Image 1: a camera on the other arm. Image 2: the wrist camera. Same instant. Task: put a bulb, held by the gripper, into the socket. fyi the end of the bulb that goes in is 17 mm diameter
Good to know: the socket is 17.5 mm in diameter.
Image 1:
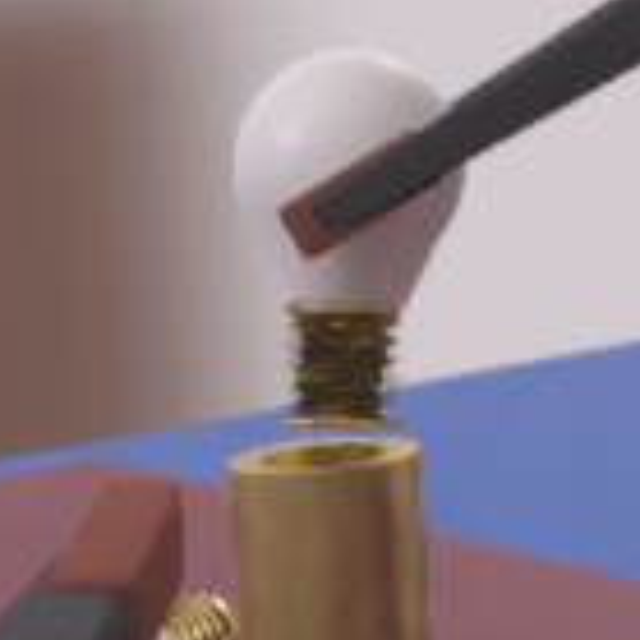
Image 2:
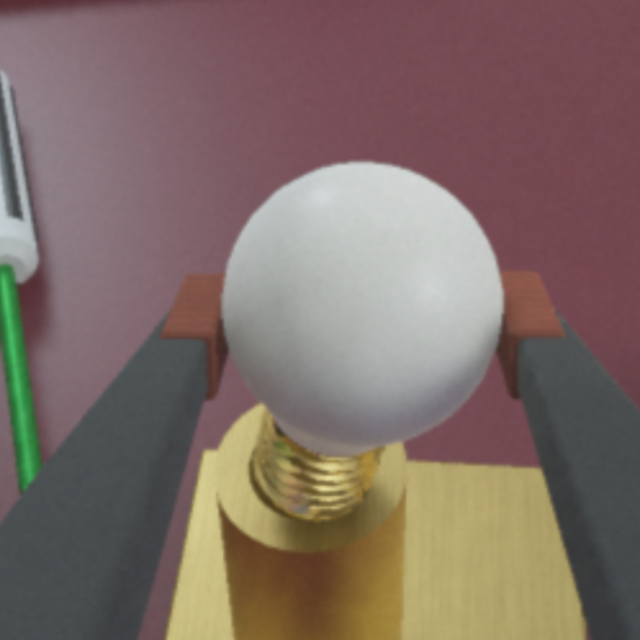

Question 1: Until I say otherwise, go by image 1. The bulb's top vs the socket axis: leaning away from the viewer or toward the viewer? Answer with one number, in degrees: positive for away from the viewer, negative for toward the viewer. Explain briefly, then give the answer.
If it were straight, the bulb would be seen about 80° from end-on
It's seen about 91° from end-on
Its top leans 91 - 80 = 11° away from the viewer, so its leading end points toward the viewer
Answer: +11
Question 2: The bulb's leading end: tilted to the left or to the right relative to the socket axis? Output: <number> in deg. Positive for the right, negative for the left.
-7
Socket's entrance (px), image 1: x=323, y=455
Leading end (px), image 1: x=339, y=428
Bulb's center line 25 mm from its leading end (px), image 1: x=346, y=249
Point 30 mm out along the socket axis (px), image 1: x=306, y=241
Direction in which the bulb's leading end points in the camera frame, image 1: [-0.03, 0.99, -0.13]
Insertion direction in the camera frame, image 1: [0.07, 1.00, 0.06]
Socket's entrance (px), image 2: x=310, y=466
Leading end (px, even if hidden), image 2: x=313, y=466
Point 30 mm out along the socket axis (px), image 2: x=304, y=318
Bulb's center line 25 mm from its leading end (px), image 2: x=344, y=361
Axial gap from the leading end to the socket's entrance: 3.5 mm
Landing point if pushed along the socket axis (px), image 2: x=313, y=481
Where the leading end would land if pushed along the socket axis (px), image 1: x=341, y=453
